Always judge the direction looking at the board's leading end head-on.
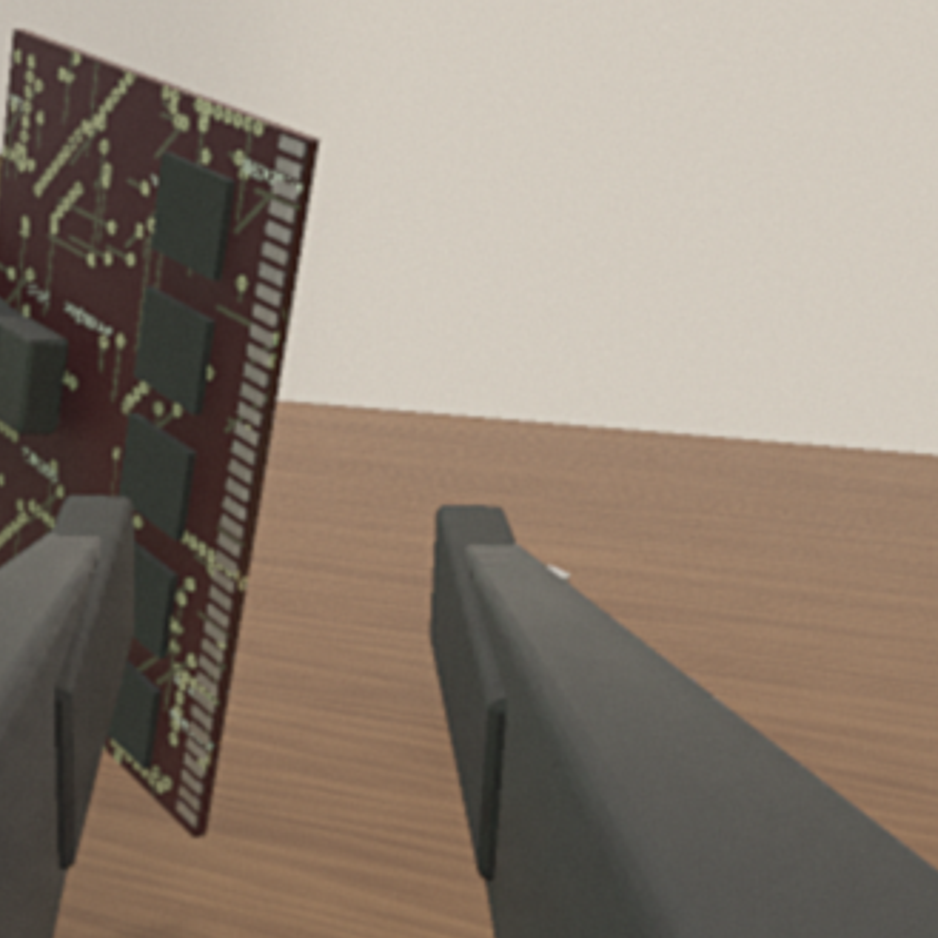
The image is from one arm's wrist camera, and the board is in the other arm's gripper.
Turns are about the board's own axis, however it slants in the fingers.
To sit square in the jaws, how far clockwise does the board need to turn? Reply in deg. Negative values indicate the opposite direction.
3
